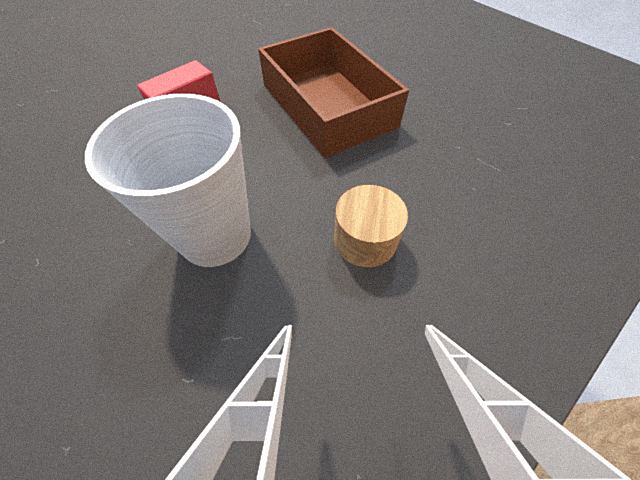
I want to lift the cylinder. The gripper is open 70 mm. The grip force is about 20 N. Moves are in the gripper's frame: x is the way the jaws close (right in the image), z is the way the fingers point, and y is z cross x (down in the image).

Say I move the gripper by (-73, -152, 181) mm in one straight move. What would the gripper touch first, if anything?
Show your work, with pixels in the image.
Path of the gripper's tip: (358, 329) to (262, 73)
Height above the table: 65 mm to 65 mm
After 103 mm, a finger hits the cup at (232, 185).
Answer: The cup
